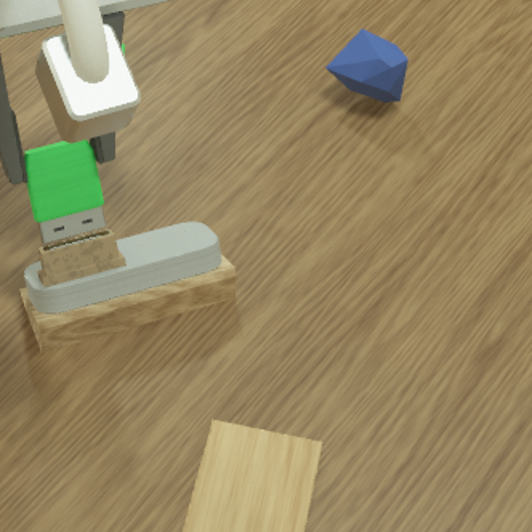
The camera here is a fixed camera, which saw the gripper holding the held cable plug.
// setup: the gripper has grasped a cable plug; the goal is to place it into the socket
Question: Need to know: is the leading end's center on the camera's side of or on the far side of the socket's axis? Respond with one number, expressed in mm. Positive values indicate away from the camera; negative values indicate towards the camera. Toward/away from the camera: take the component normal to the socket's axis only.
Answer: 2.2

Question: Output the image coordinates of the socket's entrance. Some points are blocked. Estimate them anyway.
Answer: [76, 240]

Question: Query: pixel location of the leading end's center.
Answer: [74, 234]

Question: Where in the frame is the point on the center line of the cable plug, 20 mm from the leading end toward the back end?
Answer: [65, 192]

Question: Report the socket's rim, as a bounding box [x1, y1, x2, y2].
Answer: [43, 230, 109, 250]

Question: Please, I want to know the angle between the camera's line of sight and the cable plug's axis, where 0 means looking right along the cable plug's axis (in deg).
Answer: 70°

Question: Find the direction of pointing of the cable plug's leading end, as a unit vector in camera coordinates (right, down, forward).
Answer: [0.18, 0.94, 0.29]

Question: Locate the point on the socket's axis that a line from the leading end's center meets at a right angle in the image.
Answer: [75, 235]

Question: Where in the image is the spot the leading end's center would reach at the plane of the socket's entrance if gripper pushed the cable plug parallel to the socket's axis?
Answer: [75, 239]

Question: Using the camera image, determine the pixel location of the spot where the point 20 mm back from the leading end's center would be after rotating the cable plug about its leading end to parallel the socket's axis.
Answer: [65, 192]
